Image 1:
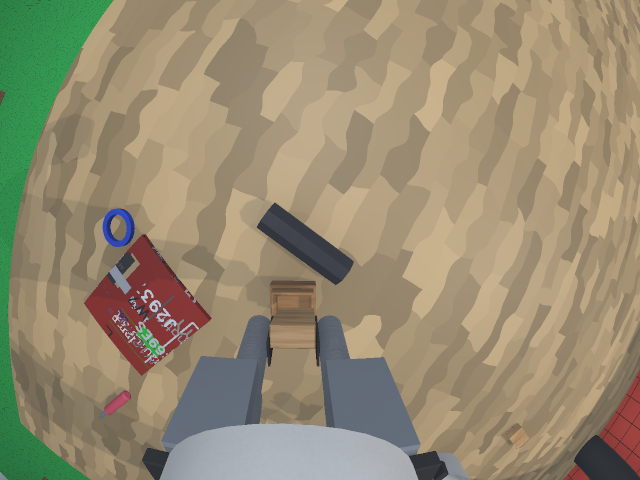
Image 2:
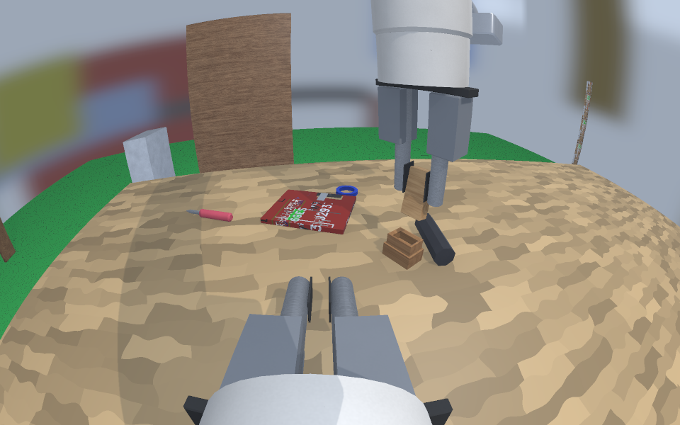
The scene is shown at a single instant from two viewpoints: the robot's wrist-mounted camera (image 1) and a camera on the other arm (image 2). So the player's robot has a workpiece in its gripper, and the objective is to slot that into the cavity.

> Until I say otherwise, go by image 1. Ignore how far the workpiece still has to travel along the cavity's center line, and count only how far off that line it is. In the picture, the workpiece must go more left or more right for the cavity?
More left
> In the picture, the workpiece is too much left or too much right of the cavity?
Too much right
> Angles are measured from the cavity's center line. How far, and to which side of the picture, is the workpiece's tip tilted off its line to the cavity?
2° to the right
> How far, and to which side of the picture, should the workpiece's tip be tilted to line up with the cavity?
2° to the left
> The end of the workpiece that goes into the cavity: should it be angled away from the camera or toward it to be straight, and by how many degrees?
Toward the camera, 9°
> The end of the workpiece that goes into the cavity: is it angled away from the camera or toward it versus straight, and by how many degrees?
Away from the camera, 9°
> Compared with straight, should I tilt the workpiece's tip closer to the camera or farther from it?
Closer to the camera.
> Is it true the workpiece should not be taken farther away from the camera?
No
